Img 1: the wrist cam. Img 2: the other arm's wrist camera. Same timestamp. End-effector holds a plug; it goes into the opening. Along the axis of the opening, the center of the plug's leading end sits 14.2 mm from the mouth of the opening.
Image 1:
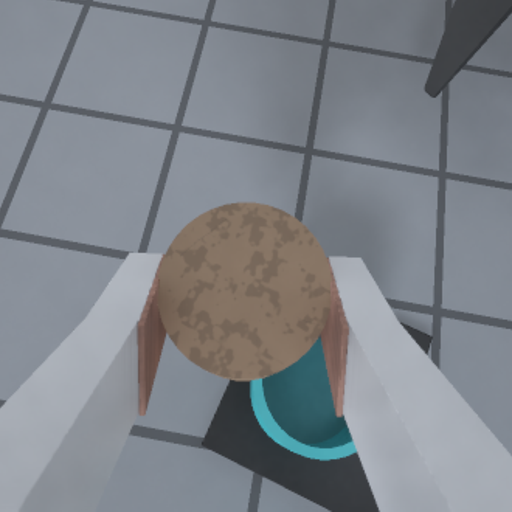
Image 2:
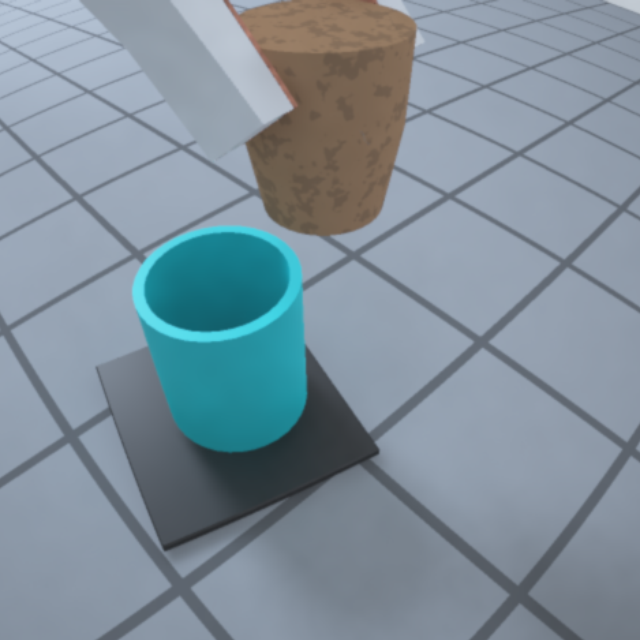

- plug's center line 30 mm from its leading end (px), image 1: (245, 294)
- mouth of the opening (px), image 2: (216, 277)
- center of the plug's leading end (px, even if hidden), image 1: (244, 318)
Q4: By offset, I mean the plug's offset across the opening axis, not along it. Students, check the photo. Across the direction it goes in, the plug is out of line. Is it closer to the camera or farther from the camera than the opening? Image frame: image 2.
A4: Farther
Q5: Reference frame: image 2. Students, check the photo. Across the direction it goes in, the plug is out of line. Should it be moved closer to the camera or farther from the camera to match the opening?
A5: Closer
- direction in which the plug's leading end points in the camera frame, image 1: [-0.06, 0.45, 0.89]
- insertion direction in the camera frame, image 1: [-0.06, 0.45, 0.89]
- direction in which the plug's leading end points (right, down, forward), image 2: [0.04, 0.68, 0.73]
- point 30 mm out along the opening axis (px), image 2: (196, 161)
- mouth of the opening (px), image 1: (323, 379)
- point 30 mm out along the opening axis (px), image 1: (340, 369)
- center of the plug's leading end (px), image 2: (323, 199)
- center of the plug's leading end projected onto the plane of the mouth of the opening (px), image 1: (244, 327)
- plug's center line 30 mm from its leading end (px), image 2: (321, 69)
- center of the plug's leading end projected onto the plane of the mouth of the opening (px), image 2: (323, 250)
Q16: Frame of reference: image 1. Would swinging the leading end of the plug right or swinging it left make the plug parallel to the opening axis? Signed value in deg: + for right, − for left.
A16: 0
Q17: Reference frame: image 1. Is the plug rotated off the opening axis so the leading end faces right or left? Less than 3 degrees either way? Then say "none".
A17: none
